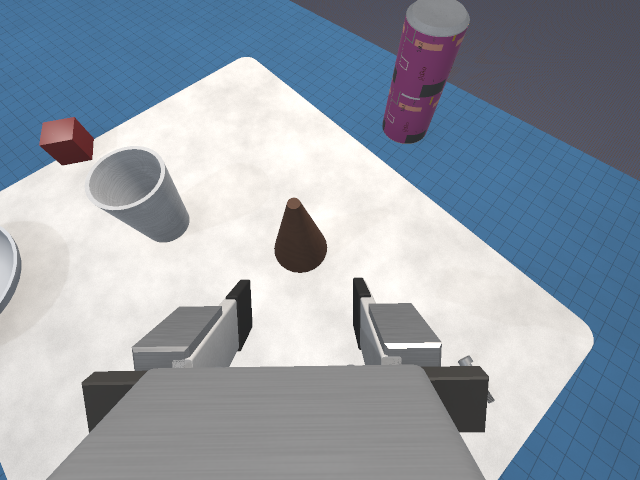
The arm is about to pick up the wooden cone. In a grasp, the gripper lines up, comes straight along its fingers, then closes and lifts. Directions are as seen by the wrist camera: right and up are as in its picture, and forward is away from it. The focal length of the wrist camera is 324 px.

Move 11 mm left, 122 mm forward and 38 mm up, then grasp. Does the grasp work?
Yes
